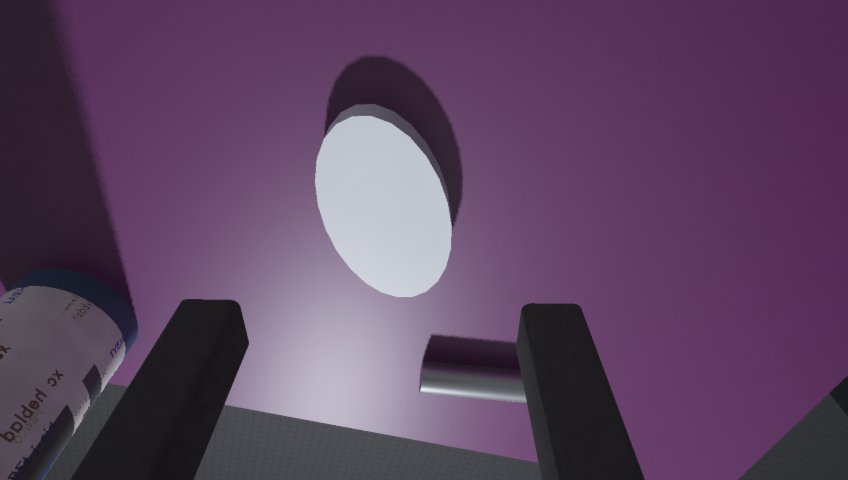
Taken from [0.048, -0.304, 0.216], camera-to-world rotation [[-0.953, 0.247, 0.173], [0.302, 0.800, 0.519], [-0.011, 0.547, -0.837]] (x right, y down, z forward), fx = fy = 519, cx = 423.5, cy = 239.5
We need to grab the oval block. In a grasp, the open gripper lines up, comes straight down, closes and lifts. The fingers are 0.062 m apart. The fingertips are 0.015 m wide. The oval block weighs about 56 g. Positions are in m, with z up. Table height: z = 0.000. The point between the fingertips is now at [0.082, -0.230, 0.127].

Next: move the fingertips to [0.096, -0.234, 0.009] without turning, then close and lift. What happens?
It slips out as the fingers close.

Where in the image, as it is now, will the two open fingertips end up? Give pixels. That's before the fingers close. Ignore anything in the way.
[296, 132] and [443, 134]

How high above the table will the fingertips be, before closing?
0.009 m

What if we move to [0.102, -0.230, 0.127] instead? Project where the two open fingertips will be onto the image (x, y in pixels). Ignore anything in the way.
[170, 339] and [432, 342]

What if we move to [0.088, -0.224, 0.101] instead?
[265, 280] and [488, 283]

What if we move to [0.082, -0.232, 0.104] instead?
[270, 258] and [504, 261]

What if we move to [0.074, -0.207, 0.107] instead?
[333, 325] and [554, 328]

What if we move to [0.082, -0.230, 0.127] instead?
[248, 322] and [518, 325]

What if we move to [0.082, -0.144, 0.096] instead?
[385, 434] and [555, 437]

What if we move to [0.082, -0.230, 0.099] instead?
[276, 252] and [503, 255]
